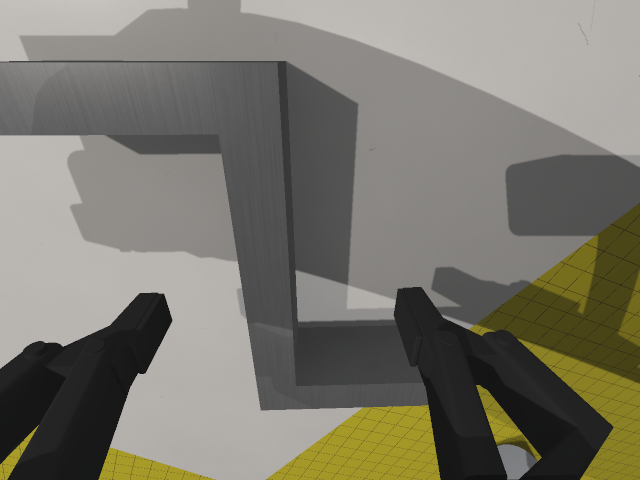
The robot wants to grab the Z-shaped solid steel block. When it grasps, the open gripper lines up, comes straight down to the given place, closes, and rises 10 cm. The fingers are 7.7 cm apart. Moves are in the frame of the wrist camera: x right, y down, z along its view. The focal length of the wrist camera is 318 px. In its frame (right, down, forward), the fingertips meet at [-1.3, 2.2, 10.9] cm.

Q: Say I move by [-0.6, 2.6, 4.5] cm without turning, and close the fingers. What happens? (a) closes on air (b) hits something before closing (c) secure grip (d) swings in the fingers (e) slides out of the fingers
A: b

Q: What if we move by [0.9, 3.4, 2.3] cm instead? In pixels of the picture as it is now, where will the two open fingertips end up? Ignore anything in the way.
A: [218, 378] and [404, 373]

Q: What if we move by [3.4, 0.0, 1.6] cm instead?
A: [276, 297] and [471, 293]

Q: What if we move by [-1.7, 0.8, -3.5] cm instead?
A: [21, 374] and [359, 365]
